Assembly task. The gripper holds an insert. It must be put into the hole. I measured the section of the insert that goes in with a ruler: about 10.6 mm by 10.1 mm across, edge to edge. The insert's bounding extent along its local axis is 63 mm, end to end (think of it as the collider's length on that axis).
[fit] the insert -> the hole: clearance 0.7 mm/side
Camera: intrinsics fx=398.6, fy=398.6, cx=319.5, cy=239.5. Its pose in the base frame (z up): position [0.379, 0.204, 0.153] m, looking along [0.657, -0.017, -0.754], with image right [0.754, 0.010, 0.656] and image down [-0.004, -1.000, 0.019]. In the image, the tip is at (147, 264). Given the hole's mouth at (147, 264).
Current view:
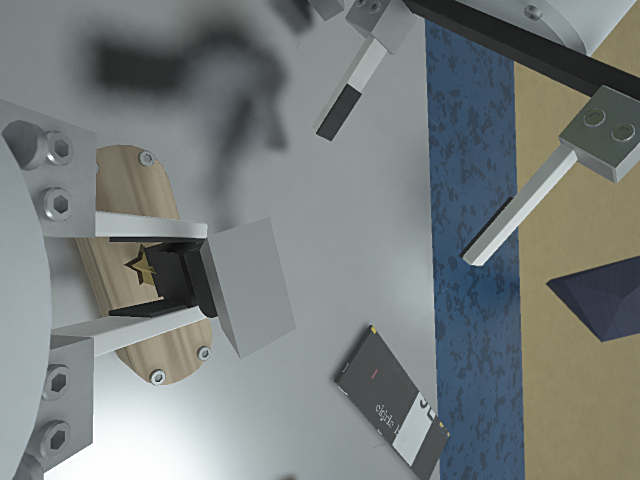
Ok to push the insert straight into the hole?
Yes. It's lined up and straight, so slide it straight in.

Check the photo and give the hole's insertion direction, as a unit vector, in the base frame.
[0.00, 0.00, -1.00]

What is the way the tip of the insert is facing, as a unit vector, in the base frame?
[0.00, 0.00, -1.00]

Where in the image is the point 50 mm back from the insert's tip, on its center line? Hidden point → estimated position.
(222, 280)

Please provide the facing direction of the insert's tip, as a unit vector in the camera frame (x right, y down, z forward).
[-0.66, -0.02, 0.75]

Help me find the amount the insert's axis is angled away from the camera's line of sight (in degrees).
18 degrees

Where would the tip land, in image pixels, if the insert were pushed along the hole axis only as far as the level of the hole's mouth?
(146, 264)

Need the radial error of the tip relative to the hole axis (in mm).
0.4 mm
